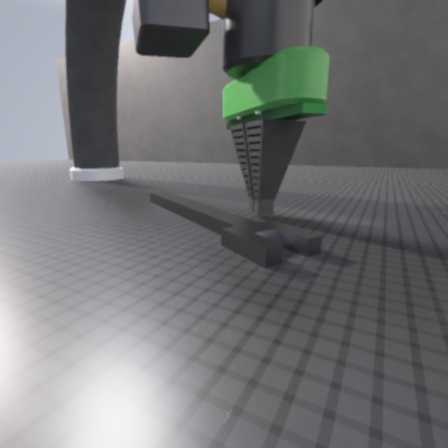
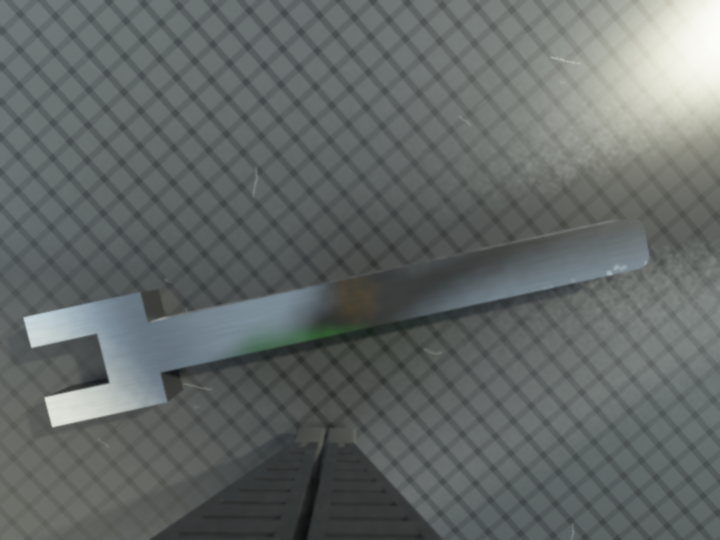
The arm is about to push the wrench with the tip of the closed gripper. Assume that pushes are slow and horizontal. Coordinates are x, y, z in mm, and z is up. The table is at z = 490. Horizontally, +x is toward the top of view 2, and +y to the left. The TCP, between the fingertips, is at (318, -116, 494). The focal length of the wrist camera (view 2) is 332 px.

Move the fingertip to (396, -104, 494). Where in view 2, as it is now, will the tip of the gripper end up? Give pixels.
(289, 215)

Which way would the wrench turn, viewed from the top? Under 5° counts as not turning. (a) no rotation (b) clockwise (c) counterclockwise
b

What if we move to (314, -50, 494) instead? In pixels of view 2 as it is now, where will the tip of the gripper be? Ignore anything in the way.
(130, 459)

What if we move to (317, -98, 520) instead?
(245, 508)

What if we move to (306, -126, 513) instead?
(352, 524)
